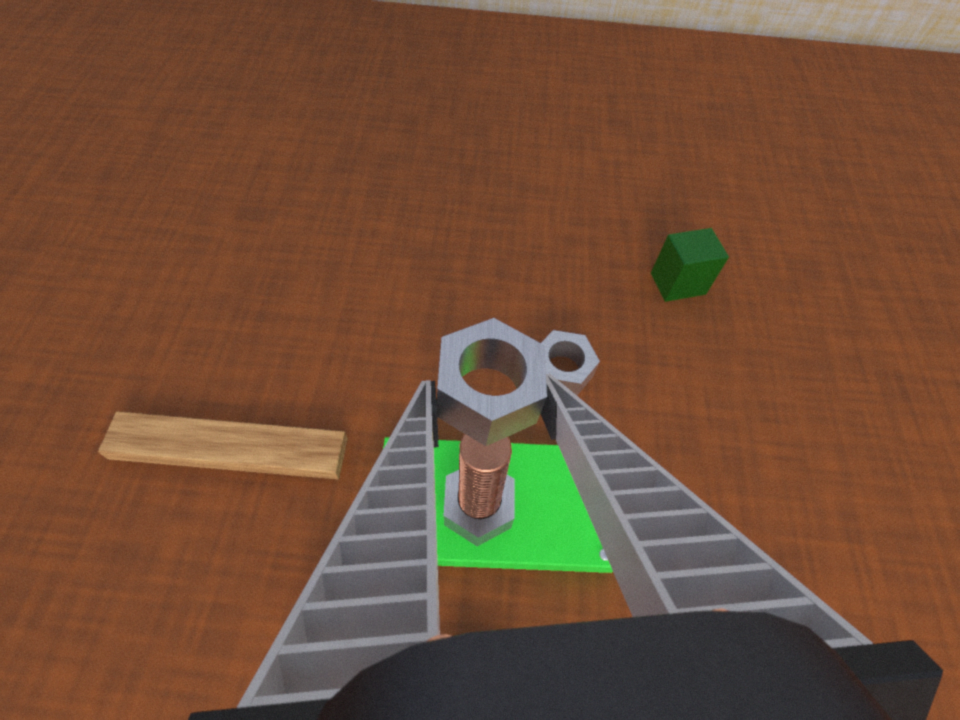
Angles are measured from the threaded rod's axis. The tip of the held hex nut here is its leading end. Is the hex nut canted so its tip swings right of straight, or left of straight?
Left
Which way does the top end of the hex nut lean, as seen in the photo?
Right
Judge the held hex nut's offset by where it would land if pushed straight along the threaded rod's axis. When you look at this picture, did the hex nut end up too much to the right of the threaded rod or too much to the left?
left
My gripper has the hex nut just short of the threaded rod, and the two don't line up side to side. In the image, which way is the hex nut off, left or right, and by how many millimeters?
Left, 1.6 mm
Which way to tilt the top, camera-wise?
Toward the camera.
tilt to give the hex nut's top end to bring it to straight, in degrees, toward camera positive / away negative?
+3°
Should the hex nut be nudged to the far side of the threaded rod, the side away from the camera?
No
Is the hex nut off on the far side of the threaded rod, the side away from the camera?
Yes
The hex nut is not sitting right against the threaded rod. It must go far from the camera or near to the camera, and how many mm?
Near to the camera, by 4.5 mm.
